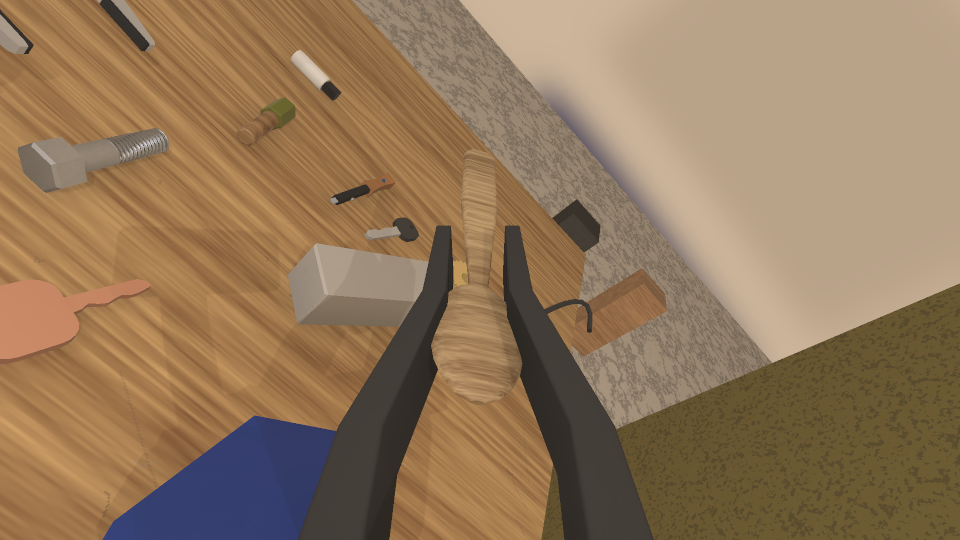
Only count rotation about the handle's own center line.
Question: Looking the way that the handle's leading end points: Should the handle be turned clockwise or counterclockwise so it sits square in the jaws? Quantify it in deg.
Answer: counterclockwise, 18 degrees
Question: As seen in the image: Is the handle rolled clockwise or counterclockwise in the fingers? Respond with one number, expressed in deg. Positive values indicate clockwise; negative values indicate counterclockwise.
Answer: 18
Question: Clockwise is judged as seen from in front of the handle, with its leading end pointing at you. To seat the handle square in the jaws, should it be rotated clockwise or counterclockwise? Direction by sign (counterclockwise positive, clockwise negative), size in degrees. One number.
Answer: -18
